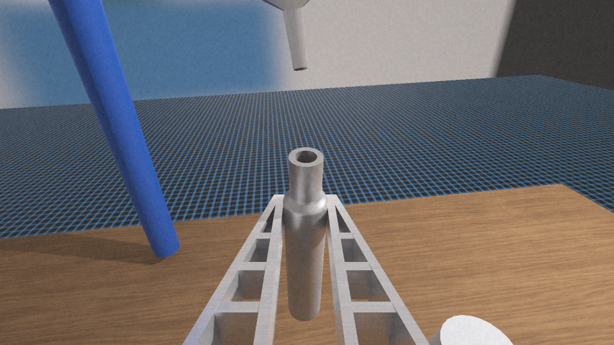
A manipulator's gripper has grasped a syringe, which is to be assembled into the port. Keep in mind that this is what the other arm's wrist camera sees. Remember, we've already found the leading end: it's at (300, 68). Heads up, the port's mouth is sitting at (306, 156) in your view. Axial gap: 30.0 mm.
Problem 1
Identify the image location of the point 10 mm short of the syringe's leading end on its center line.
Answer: (295, 31)

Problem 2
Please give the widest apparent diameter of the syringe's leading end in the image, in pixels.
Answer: 14 px

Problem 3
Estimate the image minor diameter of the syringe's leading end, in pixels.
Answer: 3 px

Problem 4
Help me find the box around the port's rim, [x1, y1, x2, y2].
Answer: [294, 150, 317, 163]

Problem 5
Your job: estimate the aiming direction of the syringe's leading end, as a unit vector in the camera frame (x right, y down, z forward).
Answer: [0.14, 0.86, 0.50]

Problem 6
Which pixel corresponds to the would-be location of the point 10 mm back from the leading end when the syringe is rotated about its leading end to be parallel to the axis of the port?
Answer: (300, 31)

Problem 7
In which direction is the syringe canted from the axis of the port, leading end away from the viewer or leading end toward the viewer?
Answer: Toward

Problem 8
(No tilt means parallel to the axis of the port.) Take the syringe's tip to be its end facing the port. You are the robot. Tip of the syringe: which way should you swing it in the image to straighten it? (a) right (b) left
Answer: b

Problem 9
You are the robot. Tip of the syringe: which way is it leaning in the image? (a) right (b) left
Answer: a
